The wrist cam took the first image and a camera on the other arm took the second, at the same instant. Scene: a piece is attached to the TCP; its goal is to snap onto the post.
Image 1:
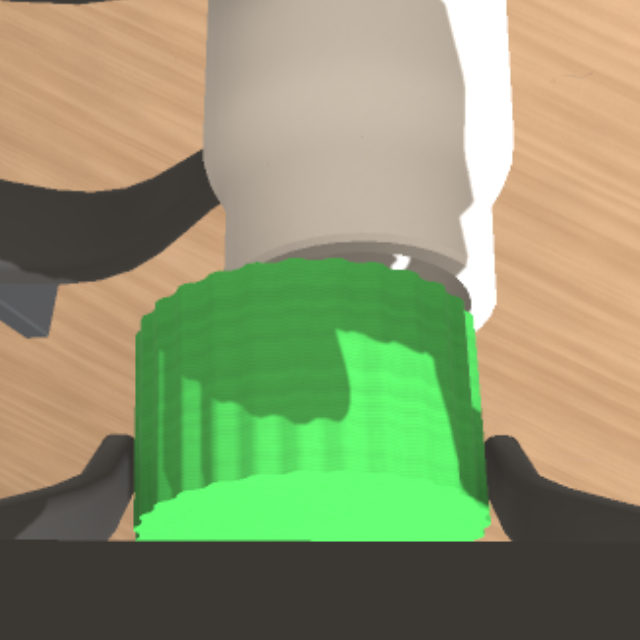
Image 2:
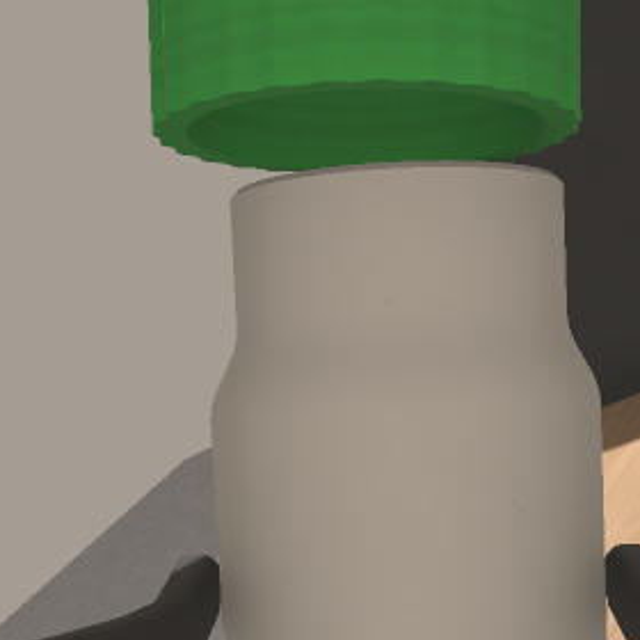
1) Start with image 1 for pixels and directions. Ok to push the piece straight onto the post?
No. Swing the piece's back end 2 deg left, pivoting on its leading end. Move the piece 6.1 mm right. Then push it straight on.
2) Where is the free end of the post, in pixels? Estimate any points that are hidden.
(359, 309)
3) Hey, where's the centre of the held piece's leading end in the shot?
(305, 342)
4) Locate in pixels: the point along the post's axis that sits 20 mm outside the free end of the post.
(360, 474)
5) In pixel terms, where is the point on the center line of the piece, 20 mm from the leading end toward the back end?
(311, 510)
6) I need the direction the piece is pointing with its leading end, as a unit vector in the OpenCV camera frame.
[-0.03, -0.95, 0.33]
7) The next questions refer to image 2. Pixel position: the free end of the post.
(395, 188)
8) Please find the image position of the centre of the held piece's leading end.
(366, 133)
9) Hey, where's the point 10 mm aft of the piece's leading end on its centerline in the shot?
(364, 18)
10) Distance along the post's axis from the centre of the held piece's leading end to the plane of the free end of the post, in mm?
4.1 mm
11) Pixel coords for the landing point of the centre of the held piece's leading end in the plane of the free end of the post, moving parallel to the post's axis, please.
(368, 180)
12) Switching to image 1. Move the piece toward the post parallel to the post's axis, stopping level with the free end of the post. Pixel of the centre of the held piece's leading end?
(305, 309)
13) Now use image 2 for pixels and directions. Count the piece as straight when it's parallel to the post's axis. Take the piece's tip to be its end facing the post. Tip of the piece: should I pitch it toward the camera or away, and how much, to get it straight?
Away, 2°
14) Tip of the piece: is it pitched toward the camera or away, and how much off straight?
Toward, 2°
